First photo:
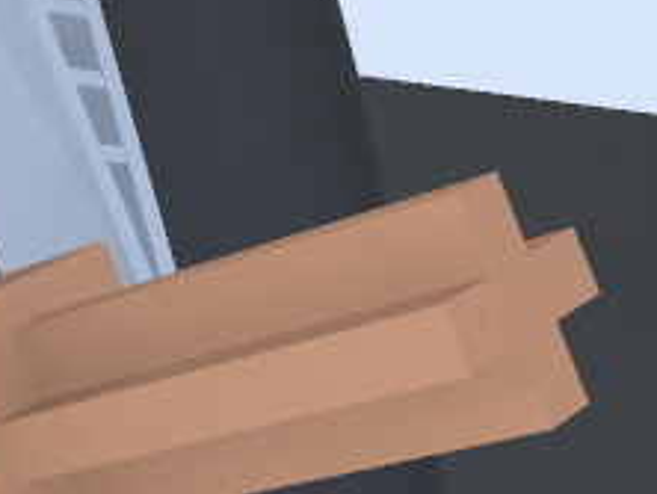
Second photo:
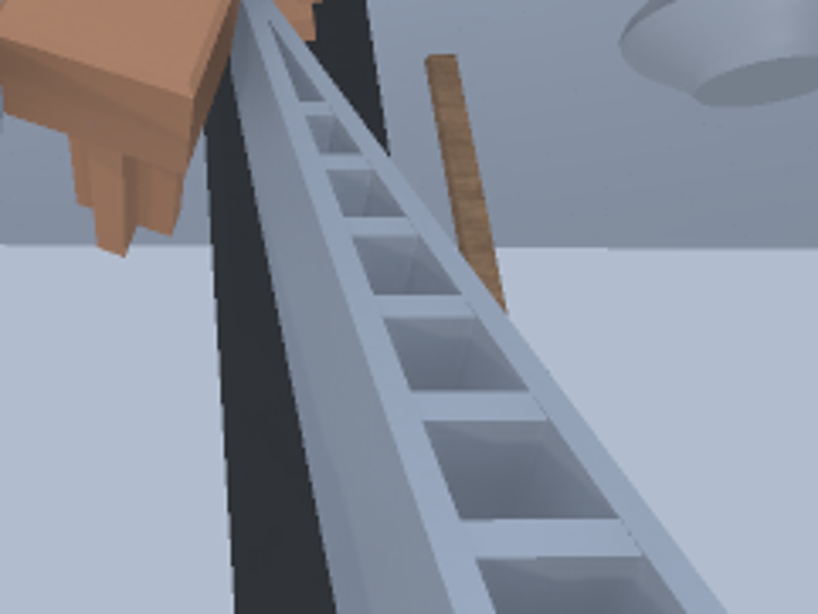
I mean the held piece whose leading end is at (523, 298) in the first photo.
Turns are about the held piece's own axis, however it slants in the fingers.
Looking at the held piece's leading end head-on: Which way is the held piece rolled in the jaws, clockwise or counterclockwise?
counterclockwise
